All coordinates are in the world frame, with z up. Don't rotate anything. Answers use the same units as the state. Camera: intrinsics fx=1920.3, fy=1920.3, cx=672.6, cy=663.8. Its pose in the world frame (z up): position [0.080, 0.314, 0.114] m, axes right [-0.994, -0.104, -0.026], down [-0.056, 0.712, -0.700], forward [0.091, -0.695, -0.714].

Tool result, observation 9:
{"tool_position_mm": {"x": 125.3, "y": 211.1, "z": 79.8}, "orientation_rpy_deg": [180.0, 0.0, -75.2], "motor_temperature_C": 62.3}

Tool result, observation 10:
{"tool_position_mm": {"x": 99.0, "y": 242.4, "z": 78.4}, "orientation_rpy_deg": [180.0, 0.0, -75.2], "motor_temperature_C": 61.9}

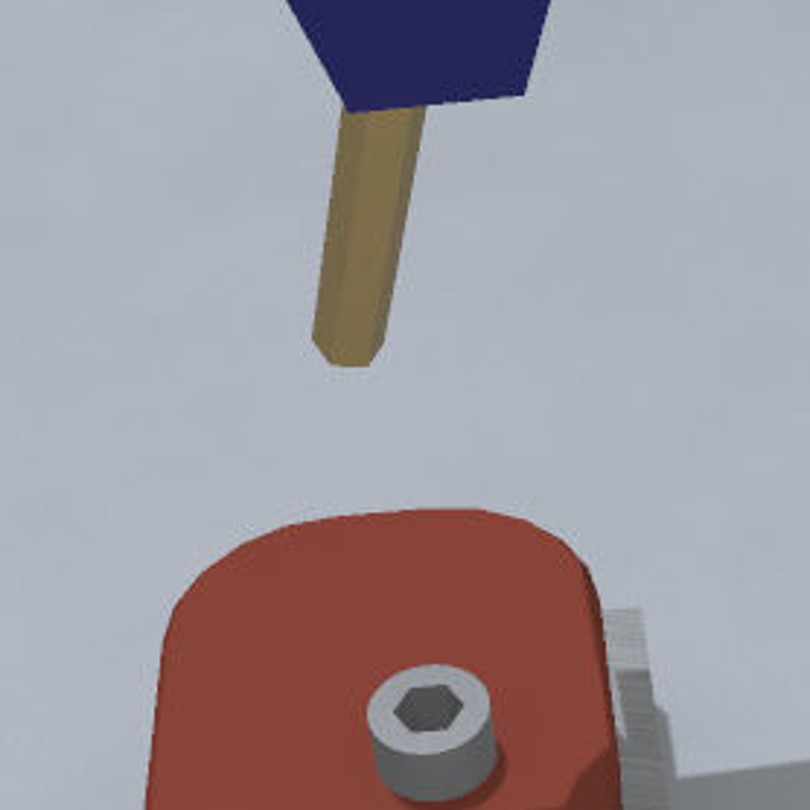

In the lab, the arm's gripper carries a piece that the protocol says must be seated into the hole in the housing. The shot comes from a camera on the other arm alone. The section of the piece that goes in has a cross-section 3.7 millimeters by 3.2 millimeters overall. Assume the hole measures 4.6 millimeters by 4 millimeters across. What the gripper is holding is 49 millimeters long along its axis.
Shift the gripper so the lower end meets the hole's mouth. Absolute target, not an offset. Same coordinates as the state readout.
{"x": 98.5, "y": 240.8, "z": 49.1}
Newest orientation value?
[180.0, 0.0, -75.2]
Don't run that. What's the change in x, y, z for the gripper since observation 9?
{"x": -26.3, "y": 31.3, "z": -1.4}
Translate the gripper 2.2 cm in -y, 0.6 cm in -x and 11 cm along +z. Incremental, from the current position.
{"x": -6.0, "y": -22.0, "z": 110.0}
